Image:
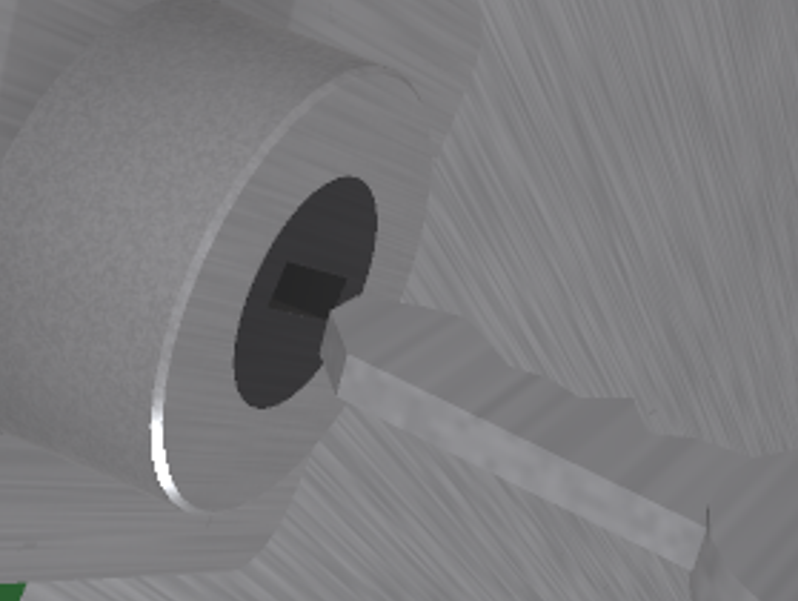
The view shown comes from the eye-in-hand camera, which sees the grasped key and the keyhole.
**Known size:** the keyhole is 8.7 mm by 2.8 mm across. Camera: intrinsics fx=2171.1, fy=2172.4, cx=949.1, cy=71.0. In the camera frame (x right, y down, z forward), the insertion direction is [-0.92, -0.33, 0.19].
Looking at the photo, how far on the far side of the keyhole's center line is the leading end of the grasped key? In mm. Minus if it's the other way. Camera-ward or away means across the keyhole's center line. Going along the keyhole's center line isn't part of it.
-12
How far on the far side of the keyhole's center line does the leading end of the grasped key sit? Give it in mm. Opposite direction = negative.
-12
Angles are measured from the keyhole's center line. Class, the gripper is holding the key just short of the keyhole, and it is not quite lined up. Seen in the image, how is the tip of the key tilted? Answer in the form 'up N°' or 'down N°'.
up 3°
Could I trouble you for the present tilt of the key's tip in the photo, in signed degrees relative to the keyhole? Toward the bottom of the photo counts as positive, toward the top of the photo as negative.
-3°
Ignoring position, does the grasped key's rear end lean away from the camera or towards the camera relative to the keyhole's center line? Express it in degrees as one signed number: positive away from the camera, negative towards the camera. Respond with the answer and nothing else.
0
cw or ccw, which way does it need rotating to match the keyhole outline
cw
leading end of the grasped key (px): (338, 324)
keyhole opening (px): (308, 292)
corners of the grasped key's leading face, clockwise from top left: (330, 310), (357, 295), (346, 337), (319, 352)
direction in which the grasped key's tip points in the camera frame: [-0.90, -0.38, 0.20]
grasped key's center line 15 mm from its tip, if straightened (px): (593, 427)
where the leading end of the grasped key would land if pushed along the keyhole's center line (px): (215, 274)
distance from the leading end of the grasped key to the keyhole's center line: 12 mm
